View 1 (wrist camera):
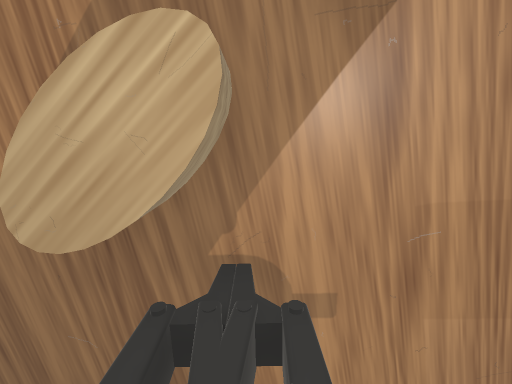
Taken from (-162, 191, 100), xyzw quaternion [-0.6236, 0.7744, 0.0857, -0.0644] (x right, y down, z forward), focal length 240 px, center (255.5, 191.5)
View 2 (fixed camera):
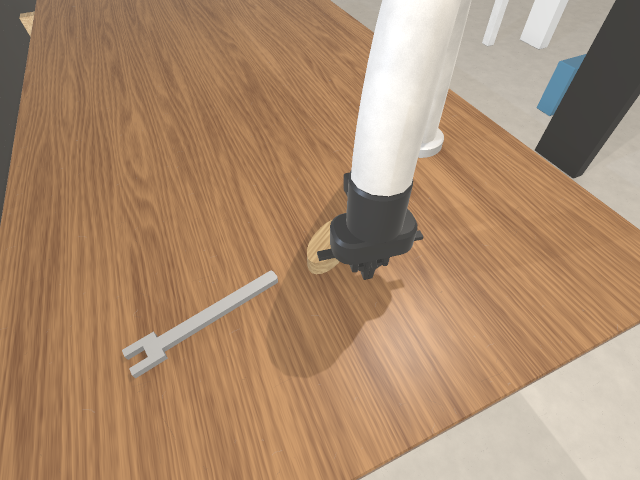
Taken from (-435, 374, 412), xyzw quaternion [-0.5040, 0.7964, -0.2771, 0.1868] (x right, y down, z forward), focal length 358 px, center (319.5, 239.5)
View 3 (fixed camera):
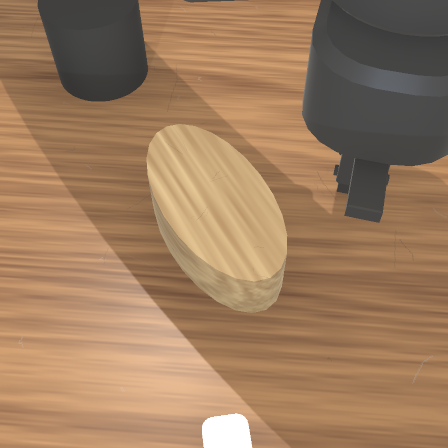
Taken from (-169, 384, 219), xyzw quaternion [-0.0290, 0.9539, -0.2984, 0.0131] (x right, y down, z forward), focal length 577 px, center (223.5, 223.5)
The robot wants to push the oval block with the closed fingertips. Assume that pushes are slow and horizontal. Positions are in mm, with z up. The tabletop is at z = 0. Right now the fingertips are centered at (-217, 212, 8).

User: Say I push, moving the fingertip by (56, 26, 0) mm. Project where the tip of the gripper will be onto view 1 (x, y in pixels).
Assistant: (137, 162)

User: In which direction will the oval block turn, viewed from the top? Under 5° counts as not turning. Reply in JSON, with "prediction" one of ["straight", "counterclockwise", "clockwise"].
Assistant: {"prediction": "clockwise"}
